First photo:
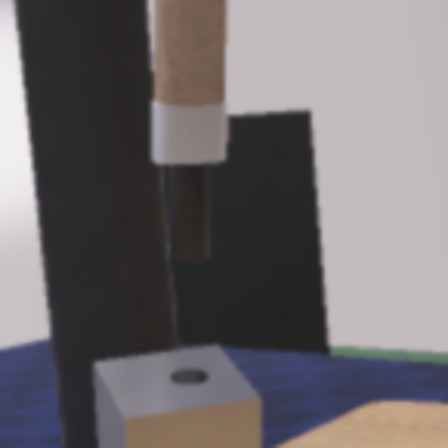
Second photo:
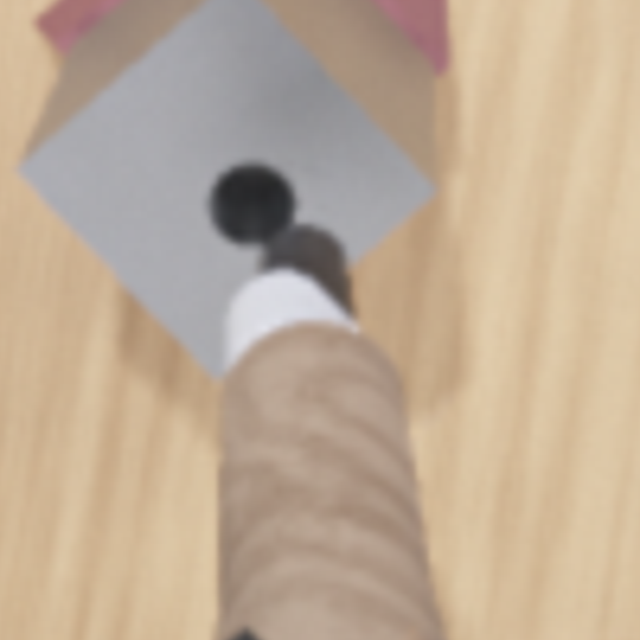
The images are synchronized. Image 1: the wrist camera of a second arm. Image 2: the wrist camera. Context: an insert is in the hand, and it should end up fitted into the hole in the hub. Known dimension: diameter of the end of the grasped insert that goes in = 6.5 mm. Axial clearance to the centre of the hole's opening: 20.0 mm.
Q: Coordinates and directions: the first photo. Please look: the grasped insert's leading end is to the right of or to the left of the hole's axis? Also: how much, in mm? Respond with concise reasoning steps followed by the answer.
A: Tip at (188, 257), hole at (189, 376)
Gap along the axis ≈ 20.0 mm
Pushed straight in, it lands at (191, 364)
Its miss has a component of 2.6 px to the right
Scale that way ≈ 5.71 px/mm
Offset = 2.6 / 5.71 = 0.5 mm
So: Right, 0.5 mm
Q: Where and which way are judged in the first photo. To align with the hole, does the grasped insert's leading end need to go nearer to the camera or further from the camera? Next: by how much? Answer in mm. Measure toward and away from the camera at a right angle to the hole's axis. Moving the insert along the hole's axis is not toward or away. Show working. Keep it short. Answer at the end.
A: The first photo: tip at (188, 257), hole at (189, 376)
The second photo: tip at (303, 266), hole at (252, 205)
Let g be the gap along the axis, d the offset away from the first photo's camera, and s the offset to the right in the first photo
s ≈ 0.4 mm
In the first photo it looks 20.3 mm out along the axis: 0.91 g + 0.42 d = 20.3
In the second photo it looks 4.3 mm across the axis (right is positive): 0.81 d + 0.58 s = 4.3
Solving: g = 20.0 mm, d = 5.0 mm
So: Nearer, 5.0 mm
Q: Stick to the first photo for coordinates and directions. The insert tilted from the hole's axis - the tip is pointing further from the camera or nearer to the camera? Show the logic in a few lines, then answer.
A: If it were straight, the insert would be seen about 71° from end-on
It's seen about 74° from end-on
Its rear end leans 74 - 71 = 3° further from the camera, so its tip points nearer to the camera
So: Nearer
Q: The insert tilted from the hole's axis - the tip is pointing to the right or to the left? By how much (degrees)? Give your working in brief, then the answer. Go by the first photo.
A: Tip at (188, 257)
30 mm back along its center line: (189, 78)
If it were straight, that would be at (184, 80)
The difference has a component of 5.9 px to the right
At about 6.22 px/mm, that's 5.9 / 6.22 = 0.9 mm
Its rear end leans asin(0.9 / 30) = 2° that way, so its tip points to the left
So: Left, 2°
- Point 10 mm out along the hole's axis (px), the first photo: (188, 323)
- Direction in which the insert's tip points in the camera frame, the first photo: [0.00, 0.94, 0.35]
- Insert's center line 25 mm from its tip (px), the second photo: (312, 398)
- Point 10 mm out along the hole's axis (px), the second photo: (245, 245)
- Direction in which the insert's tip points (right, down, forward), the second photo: [-0.06, -0.20, 0.98]
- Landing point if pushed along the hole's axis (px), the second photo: (312, 183)
